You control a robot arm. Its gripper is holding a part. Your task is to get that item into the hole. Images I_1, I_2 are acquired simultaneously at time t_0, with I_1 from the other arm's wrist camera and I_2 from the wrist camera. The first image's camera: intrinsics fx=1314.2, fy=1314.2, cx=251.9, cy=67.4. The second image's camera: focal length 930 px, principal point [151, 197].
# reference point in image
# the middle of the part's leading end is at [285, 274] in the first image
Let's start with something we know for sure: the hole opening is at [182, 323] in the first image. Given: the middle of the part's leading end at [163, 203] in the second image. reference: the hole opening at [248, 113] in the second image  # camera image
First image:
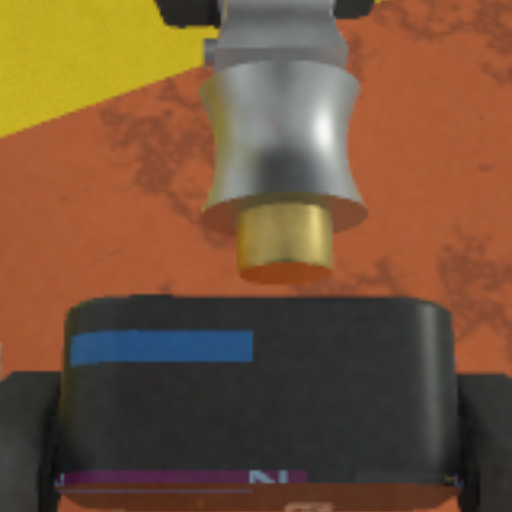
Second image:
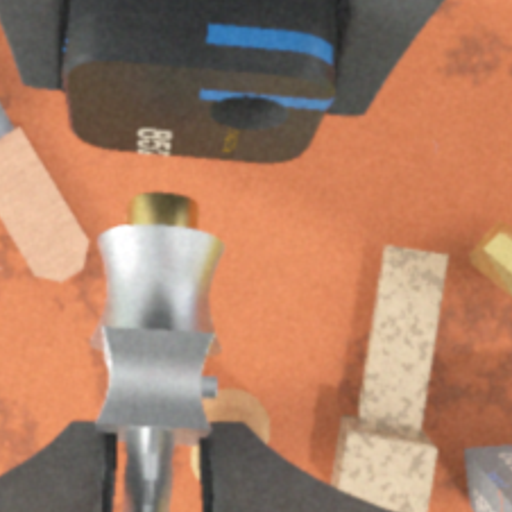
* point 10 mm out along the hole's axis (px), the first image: [184, 223]
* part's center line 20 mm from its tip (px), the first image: [279, 105]
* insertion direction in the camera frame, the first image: [0.00, 0.92, -0.39]
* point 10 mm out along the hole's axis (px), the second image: [244, 181]
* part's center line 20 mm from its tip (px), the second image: [156, 335]
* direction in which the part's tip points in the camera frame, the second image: [0.06, -0.94, 0.33]
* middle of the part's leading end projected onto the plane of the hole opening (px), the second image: [167, 149]
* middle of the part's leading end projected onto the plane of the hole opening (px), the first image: [286, 353]
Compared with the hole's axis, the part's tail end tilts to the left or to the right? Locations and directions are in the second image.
right
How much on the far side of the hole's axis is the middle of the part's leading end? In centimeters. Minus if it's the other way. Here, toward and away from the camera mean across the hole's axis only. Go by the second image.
1.49
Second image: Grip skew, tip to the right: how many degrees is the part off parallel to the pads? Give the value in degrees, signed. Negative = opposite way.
2.8
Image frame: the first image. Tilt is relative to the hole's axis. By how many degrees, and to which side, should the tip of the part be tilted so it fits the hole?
1.6° to the left
